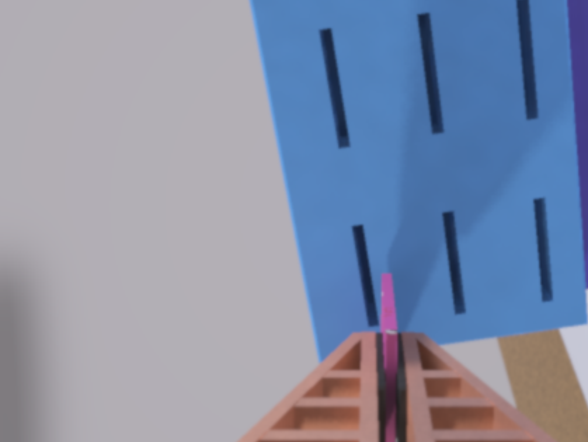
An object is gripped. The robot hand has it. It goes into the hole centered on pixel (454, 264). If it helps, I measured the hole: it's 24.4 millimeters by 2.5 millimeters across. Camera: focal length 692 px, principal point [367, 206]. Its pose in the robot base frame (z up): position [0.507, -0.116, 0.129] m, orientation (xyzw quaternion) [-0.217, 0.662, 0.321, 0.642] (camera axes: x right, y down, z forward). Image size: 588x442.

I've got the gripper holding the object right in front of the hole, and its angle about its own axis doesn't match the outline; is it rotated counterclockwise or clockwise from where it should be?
It's rotated 9° clockwise from where it should be.
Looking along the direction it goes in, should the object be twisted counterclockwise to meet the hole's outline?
Yes.
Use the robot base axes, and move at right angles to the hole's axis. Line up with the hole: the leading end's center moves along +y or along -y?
-y
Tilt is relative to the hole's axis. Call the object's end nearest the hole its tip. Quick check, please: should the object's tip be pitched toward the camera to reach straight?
Yes
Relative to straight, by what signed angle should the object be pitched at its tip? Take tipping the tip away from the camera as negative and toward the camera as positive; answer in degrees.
+4°
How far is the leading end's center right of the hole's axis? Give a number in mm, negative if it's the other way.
-17.5
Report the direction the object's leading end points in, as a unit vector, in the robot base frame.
[0.85, 0.53, 0.00]
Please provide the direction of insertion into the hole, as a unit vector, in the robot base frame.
[0.88, 0.47, 0.00]
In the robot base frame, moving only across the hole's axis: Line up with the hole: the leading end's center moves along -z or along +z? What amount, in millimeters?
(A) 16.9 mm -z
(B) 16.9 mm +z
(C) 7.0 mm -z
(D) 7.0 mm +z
A
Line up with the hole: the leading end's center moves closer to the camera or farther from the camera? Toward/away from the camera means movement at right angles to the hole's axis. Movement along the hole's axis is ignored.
closer
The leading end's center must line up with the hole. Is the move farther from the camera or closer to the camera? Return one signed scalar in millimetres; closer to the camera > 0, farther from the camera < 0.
9.7
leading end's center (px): [386, 325]
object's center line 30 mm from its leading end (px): [390, 390]
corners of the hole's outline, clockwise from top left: [441, 212], [453, 210], [466, 313], [454, 314]
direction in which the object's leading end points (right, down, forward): [0.00, -0.22, 0.97]
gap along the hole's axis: 3.1 mm
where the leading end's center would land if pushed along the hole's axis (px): [385, 318]
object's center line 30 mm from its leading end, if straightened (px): [392, 400]
